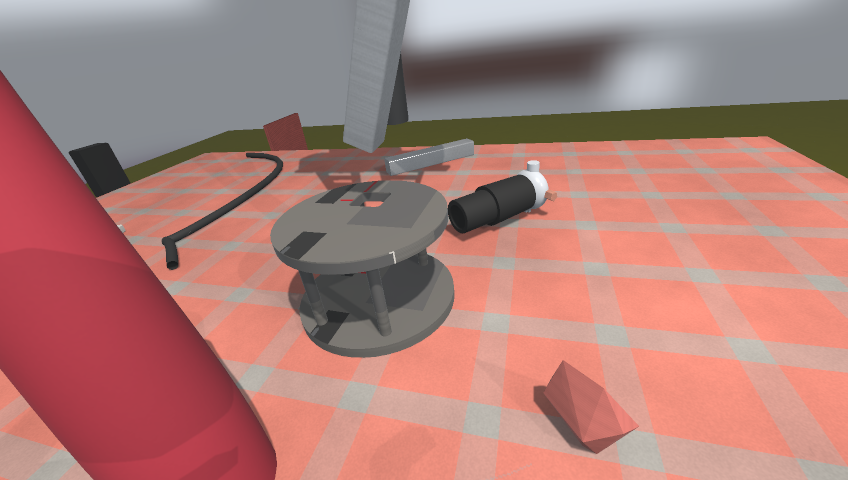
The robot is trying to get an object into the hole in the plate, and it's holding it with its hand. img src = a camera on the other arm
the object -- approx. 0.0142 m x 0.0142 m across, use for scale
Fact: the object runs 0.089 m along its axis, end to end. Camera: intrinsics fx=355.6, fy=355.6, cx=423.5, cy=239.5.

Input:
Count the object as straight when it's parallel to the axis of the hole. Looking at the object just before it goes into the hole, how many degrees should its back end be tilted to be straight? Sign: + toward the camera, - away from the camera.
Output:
-17.8°
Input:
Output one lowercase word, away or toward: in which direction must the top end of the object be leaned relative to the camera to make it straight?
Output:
away
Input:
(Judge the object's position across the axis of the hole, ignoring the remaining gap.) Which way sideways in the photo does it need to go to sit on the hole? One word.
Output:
left
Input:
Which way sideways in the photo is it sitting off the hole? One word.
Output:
right
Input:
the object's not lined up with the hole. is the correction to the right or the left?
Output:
to the left
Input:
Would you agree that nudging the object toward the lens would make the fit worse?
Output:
No
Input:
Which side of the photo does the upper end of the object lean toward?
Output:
The right.
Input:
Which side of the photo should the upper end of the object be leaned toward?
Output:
The left.
